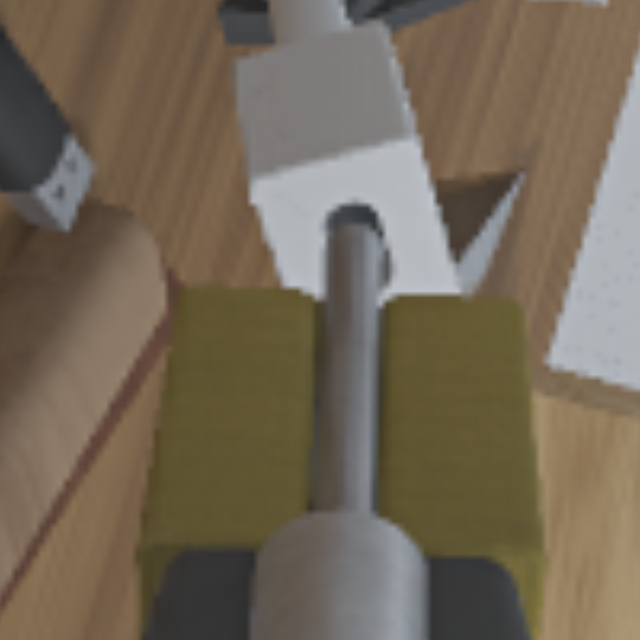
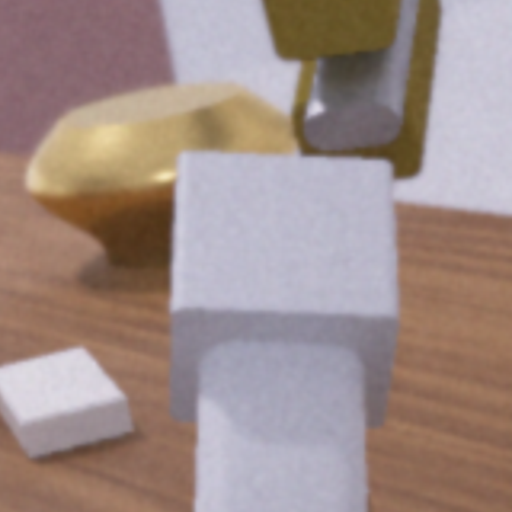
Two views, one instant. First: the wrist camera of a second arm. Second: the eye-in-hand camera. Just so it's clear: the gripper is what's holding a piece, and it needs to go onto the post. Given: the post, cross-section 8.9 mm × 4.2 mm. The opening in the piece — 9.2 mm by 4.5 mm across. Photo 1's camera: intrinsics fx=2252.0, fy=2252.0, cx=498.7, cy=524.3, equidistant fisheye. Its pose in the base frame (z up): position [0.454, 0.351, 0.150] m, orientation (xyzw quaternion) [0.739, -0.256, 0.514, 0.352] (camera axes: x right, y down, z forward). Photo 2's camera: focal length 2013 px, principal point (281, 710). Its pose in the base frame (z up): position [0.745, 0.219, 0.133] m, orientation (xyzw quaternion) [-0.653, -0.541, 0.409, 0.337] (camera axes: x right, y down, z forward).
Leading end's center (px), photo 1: (359, 249)
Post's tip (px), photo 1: (352, 276)
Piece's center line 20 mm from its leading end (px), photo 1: (331, 118)
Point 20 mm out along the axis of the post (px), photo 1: (358, 151)
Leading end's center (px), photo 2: (281, 213)
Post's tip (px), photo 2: (351, 128)
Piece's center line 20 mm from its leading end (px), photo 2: (281, 384)
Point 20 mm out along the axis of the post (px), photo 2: (328, 262)
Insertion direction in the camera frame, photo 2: [0.12, -0.76, 0.64]
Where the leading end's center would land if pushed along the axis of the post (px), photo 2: (298, 130)
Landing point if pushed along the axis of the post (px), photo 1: (356, 333)
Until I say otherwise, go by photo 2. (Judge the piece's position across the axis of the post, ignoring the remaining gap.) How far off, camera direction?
1.4 mm too far from the camera.
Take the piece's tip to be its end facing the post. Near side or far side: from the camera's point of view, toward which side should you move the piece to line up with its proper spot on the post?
Near side
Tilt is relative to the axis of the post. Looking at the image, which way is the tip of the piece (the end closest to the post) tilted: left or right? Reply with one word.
left
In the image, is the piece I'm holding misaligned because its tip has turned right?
No
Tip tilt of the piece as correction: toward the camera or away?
As correction, the tip should be tilted 6° away from the camera.
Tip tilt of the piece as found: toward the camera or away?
As found, the tip is tilted 6° toward the camera.
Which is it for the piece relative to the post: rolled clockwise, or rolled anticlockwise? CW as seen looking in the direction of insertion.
Clockwise
